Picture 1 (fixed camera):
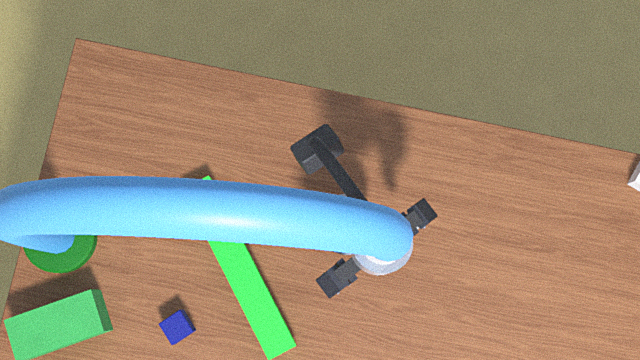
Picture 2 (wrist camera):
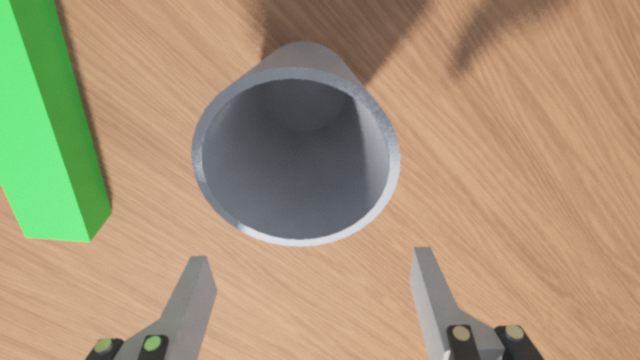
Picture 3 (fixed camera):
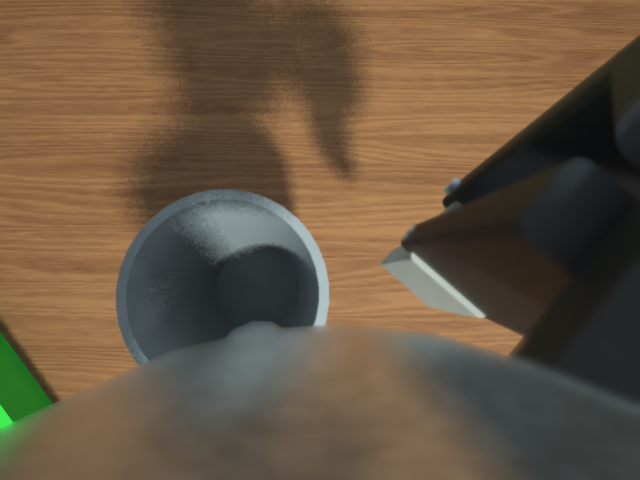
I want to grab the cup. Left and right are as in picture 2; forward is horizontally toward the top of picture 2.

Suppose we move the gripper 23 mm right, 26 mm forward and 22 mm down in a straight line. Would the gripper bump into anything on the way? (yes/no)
yes
